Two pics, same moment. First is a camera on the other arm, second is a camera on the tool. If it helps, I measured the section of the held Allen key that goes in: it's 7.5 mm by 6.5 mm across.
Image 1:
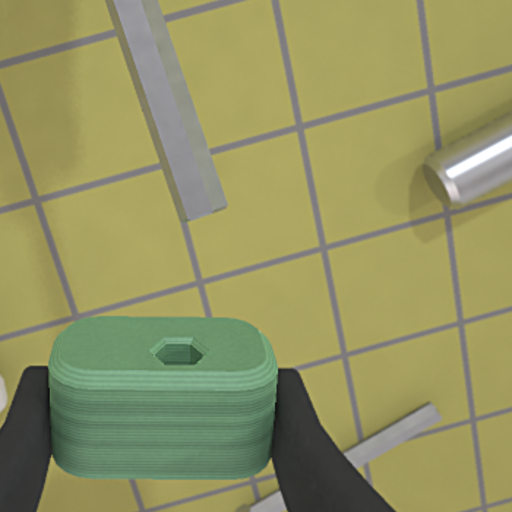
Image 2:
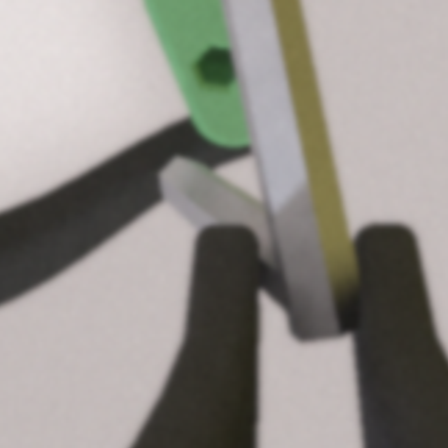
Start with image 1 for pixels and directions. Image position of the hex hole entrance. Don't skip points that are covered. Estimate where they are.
(179, 350)

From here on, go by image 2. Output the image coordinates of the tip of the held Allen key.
(182, 181)

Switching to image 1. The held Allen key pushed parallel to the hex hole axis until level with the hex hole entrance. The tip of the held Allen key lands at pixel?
(198, 373)

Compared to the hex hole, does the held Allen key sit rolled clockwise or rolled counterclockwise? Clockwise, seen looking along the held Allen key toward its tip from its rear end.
clockwise

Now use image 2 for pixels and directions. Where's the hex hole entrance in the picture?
(219, 68)

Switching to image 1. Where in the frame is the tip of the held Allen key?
(204, 216)

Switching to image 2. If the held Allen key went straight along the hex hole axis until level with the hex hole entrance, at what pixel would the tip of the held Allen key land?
(187, 95)

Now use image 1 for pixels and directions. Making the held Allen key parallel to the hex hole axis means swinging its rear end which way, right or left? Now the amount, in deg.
21° right

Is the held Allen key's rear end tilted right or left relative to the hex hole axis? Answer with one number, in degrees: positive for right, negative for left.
-21

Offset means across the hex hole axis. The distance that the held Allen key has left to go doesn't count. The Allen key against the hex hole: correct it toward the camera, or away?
away

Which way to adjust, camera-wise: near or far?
Far.

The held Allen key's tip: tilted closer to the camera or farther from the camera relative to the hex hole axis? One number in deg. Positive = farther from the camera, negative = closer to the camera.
-19

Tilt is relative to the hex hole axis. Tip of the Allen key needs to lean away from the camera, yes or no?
Yes

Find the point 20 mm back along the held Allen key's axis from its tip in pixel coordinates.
(160, 86)

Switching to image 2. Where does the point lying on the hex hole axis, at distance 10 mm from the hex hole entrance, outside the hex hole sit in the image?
(219, 97)
